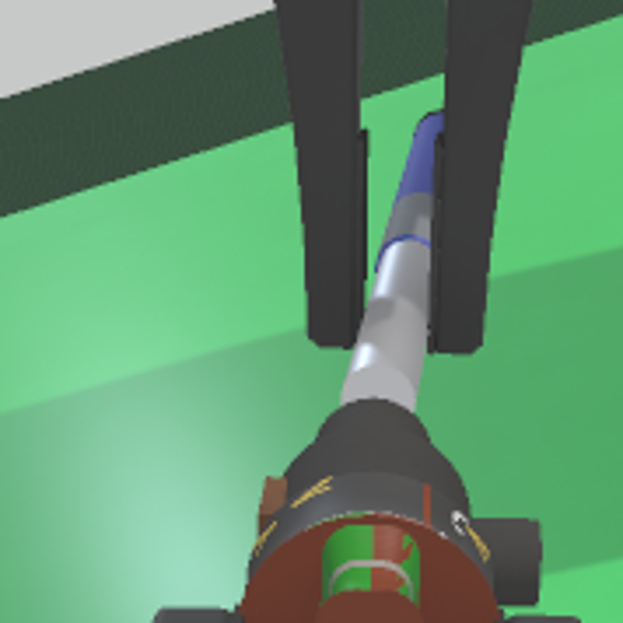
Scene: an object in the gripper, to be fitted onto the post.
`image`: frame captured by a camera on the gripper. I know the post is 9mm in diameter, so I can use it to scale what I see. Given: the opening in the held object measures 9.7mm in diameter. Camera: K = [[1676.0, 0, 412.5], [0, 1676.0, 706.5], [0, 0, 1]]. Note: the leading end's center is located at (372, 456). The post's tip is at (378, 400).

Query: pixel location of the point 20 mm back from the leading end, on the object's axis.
(371, 516)
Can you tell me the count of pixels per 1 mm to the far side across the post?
7.9
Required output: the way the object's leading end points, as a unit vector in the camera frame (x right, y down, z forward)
[-0.02, -0.43, 0.90]
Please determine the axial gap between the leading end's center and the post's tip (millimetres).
20 mm
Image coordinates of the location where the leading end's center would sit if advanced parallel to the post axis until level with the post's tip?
(387, 393)
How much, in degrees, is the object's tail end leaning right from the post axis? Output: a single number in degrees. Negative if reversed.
3
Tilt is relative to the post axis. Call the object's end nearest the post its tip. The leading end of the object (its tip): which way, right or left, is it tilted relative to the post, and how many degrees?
Left, 3°
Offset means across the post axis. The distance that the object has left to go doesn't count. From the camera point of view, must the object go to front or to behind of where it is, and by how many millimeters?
To behind, 1 mm
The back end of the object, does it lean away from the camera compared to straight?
No
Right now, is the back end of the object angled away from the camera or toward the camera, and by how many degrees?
Toward the camera, 6 degrees
